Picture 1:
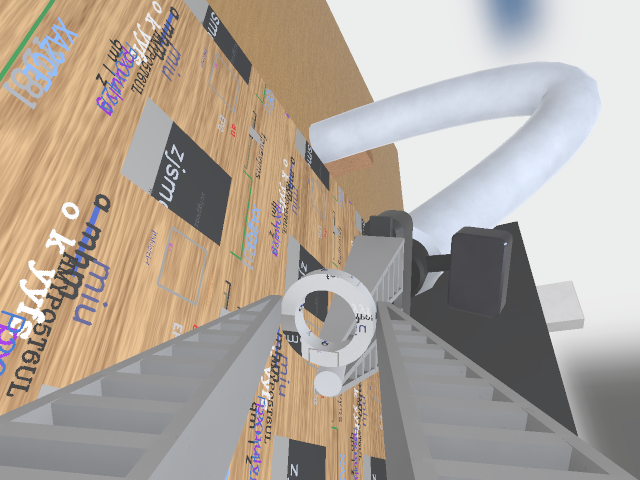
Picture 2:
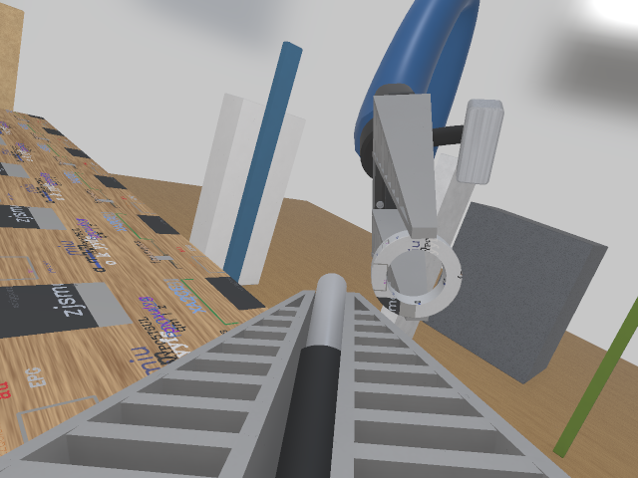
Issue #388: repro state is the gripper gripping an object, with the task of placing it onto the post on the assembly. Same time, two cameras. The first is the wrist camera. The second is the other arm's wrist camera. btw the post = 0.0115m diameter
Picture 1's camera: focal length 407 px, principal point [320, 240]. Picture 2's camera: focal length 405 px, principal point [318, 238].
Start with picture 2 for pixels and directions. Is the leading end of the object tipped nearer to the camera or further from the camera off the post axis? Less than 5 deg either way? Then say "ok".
Nearer
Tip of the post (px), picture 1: [327, 384]
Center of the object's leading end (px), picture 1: [331, 313]
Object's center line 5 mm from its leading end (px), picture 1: [327, 318]
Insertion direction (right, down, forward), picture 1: [0.17, -0.20, 0.97]
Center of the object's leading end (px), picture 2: [416, 277]
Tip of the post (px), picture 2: [332, 286]
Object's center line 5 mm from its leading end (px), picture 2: [414, 273]
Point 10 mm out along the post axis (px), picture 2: [333, 273]
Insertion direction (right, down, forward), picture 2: [-0.09, 0.41, -0.91]
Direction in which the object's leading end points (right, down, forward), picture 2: [-0.11, 0.28, -0.95]
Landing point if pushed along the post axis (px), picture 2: [417, 284]
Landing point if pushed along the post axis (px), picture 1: [333, 308]
